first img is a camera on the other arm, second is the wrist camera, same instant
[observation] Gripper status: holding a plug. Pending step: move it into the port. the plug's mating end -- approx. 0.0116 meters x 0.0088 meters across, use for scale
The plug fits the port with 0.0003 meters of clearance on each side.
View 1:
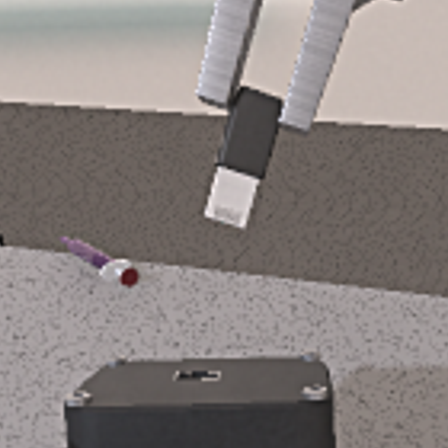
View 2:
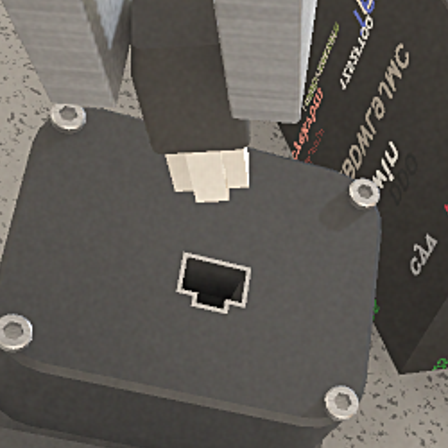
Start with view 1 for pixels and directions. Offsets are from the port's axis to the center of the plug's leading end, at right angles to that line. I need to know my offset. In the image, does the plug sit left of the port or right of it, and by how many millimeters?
Right of it, 10.1 mm
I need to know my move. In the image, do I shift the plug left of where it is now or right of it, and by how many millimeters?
Left of it, 10.1 mm
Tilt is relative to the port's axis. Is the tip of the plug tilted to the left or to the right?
The tip is tilted to the left.
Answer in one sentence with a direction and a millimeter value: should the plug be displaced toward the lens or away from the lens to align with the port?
It should be displaced 3.1 mm toward the lens.
